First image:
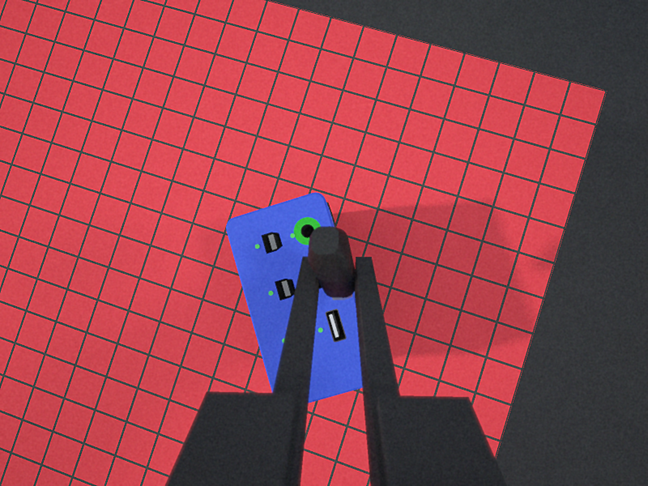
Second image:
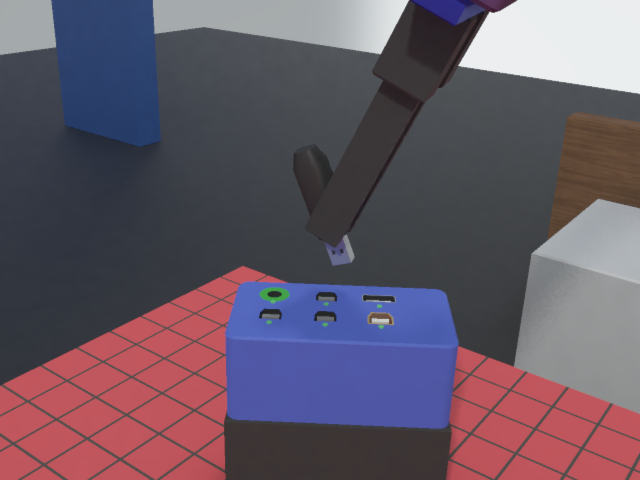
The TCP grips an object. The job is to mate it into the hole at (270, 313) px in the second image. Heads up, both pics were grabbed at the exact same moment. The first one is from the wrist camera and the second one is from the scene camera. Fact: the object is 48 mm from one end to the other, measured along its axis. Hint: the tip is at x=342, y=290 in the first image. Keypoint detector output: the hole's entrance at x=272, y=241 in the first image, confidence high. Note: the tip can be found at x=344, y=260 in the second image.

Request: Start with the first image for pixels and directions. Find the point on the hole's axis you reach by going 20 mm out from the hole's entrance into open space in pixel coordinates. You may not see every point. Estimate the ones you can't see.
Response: x=261, y=238
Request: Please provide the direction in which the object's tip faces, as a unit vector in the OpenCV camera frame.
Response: [0.15, 0.39, 0.91]
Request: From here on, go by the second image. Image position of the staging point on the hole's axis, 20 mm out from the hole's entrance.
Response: x=271, y=265
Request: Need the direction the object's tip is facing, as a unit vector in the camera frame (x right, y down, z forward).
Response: [0.32, 0.88, 0.35]
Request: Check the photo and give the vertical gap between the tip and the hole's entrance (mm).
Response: 13
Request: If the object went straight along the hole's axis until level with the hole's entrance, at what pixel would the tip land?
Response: x=343, y=288
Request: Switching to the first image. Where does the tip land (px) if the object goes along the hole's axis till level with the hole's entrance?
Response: x=343, y=287
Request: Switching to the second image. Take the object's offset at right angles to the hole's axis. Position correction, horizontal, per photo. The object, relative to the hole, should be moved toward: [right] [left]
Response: Left
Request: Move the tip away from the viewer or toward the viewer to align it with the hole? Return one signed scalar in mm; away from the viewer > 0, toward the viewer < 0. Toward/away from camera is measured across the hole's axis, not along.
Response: -22
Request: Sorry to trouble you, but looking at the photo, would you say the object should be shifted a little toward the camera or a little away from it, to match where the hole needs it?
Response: toward
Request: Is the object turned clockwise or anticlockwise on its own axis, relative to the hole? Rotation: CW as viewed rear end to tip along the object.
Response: Clockwise
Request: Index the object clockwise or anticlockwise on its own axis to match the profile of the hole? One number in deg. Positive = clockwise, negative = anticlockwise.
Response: -17.4
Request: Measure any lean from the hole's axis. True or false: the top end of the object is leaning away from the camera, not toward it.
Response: True
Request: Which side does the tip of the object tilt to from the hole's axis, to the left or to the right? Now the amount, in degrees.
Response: 20.6° right
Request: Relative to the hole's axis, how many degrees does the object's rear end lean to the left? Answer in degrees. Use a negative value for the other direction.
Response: 20.6
